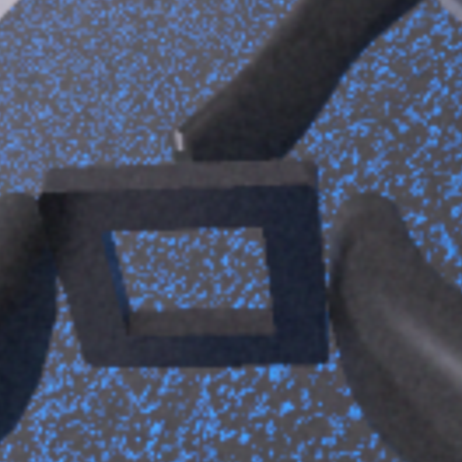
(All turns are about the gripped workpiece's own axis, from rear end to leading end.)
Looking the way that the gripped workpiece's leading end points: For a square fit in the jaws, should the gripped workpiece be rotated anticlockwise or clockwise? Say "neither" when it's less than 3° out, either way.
clockwise
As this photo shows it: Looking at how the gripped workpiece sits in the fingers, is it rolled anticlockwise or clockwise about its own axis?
anticlockwise
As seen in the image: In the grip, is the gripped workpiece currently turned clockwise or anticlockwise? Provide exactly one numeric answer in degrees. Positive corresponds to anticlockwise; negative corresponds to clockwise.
7
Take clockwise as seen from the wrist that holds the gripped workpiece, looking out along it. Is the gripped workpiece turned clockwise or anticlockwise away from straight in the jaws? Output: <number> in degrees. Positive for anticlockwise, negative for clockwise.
7
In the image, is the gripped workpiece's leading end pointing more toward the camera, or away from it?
away
